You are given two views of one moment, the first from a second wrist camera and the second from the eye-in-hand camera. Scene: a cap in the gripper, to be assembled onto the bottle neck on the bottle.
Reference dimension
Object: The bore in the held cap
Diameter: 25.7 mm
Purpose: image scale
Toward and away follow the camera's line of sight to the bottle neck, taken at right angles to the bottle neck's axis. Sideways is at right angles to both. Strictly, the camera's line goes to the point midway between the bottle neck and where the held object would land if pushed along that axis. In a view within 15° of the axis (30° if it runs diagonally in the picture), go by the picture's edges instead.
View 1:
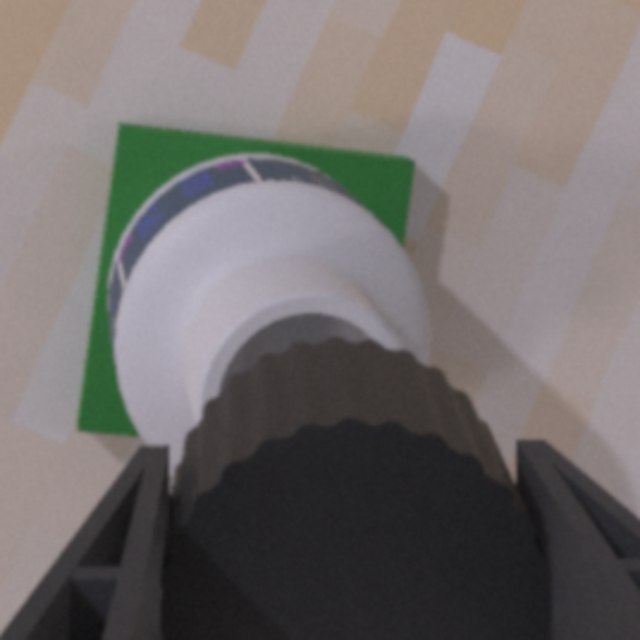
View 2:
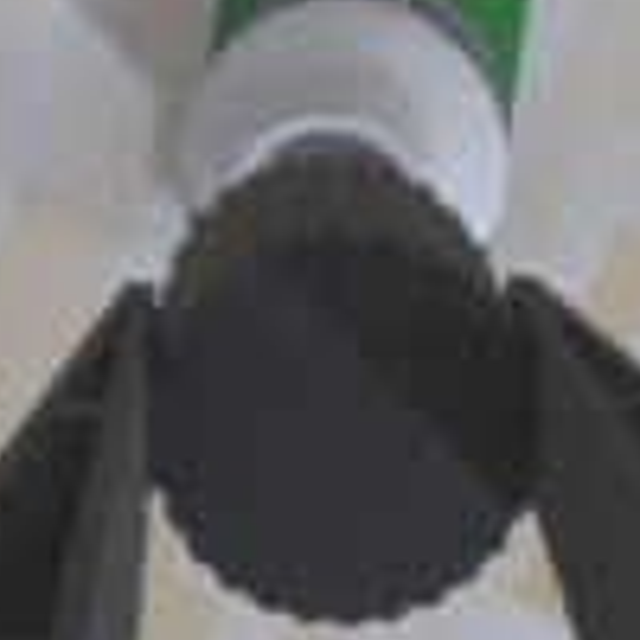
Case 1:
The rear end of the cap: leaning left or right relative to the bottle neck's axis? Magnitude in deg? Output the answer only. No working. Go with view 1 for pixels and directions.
left, 8 degrees
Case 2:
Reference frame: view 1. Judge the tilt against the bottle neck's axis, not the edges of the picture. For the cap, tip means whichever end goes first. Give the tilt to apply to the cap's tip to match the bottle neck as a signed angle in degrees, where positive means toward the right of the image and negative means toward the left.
-8°
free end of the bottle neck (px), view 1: (307, 404)
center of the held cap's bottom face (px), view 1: (339, 503)
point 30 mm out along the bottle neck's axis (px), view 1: (371, 523)
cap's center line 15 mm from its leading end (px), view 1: (351, 584)
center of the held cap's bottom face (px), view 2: (328, 320)
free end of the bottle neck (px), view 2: (330, 222)
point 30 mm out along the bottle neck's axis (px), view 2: (302, 345)
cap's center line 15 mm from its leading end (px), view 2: (340, 399)
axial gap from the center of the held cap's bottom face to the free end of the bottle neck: 25.0 mm
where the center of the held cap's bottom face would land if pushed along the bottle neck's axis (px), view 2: (347, 221)
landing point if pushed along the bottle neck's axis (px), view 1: (291, 406)
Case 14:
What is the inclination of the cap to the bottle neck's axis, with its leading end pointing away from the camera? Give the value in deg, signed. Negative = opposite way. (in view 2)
2
